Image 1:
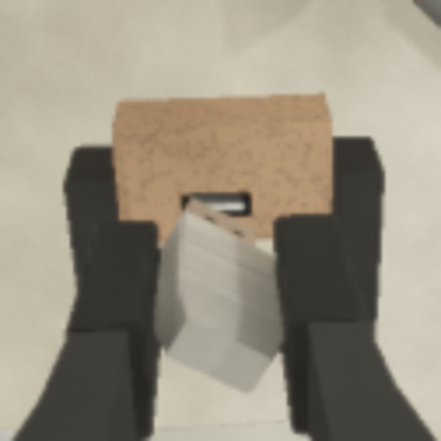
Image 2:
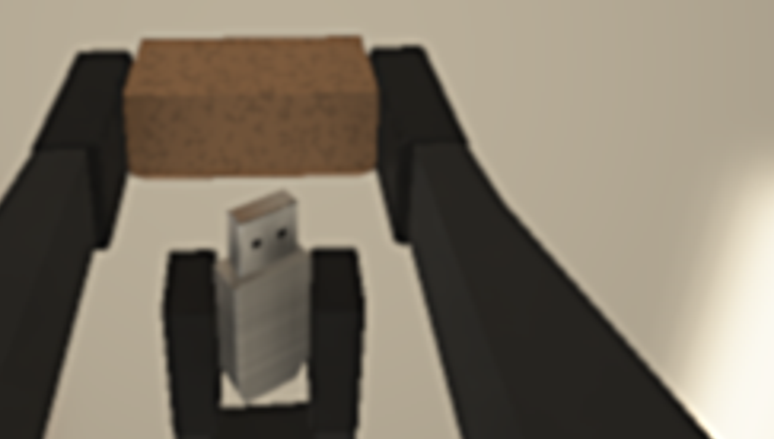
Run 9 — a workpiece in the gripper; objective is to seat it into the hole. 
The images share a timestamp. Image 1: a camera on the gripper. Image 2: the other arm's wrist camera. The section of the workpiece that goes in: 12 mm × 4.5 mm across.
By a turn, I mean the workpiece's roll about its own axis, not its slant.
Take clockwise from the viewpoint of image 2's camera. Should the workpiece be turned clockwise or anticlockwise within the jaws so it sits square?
clockwise

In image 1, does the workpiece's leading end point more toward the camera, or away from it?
away

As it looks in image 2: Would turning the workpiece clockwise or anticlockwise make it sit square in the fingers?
clockwise
